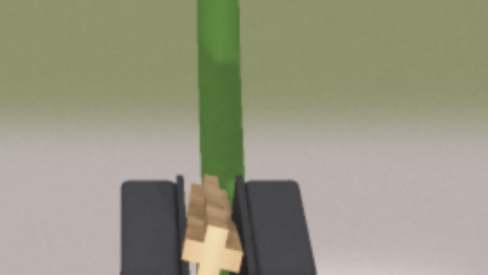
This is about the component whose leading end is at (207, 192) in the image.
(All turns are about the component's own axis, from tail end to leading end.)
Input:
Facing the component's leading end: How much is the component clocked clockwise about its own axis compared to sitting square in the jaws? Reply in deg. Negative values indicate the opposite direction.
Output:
-12
